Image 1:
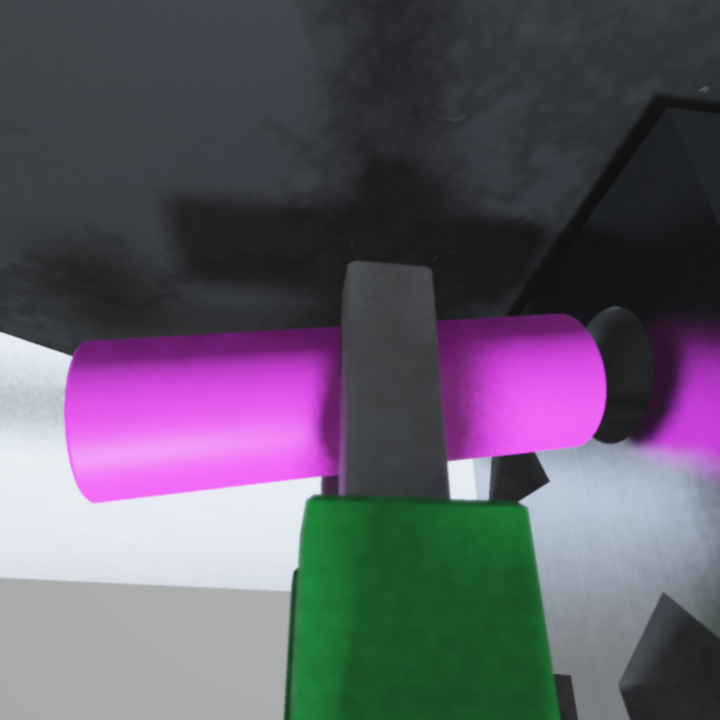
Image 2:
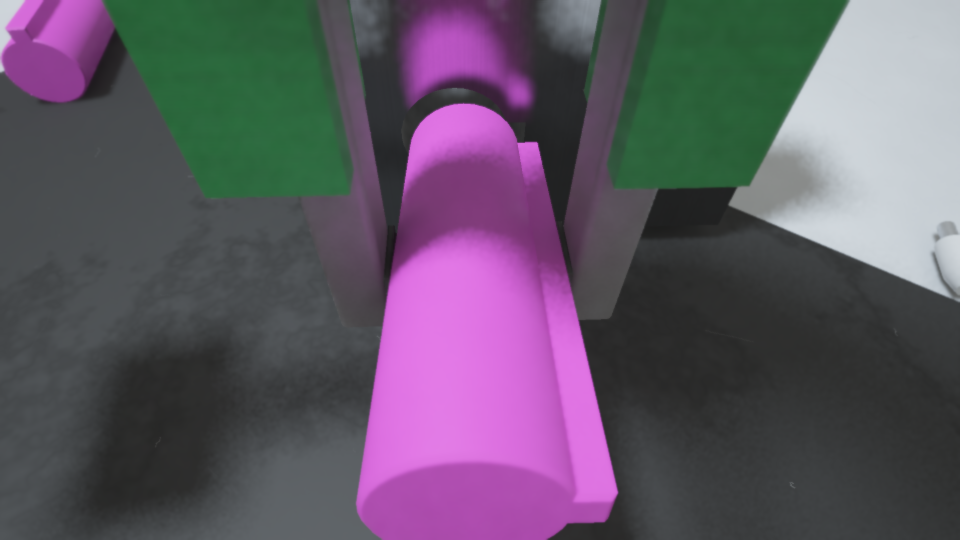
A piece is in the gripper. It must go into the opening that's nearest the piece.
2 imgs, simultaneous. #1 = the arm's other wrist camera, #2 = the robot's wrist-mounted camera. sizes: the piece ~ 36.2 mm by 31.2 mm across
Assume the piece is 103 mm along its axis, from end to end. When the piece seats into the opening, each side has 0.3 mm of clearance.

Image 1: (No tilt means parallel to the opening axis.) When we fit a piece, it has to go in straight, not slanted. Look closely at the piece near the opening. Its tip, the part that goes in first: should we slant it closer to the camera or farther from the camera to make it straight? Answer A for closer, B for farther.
A
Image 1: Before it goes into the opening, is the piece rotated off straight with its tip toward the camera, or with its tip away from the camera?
It's rotated with its tip away from the camera.
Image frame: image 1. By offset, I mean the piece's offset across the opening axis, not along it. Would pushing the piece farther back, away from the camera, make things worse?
Yes
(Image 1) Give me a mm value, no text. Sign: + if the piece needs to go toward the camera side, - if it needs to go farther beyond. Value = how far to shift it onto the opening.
2
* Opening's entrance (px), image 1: (607, 375)
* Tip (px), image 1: (563, 379)
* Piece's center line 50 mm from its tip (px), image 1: (356, 398)
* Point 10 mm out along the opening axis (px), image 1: (567, 372)
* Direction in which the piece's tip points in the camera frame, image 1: [0.97, -0.07, 0.21]
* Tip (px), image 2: (464, 154)
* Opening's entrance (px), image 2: (455, 135)
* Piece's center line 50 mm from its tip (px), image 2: (465, 268)
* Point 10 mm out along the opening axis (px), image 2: (455, 157)
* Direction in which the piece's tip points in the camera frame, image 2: [-0.03, -0.66, 0.75]
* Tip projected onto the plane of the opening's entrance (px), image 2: (463, 134)
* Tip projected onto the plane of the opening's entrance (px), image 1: (602, 382)
